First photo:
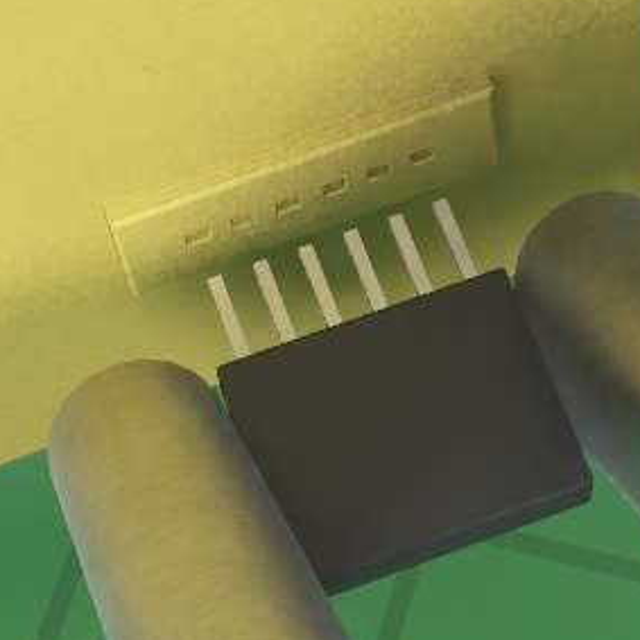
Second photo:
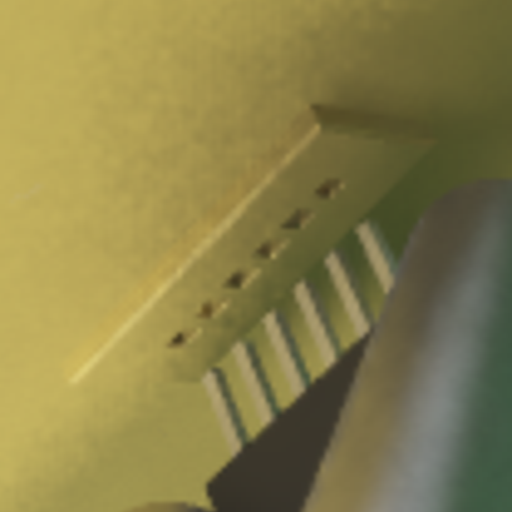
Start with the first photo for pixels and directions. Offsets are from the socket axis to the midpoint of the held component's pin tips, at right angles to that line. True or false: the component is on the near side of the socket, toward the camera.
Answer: False
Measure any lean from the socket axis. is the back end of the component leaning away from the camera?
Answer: yes
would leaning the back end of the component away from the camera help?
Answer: no
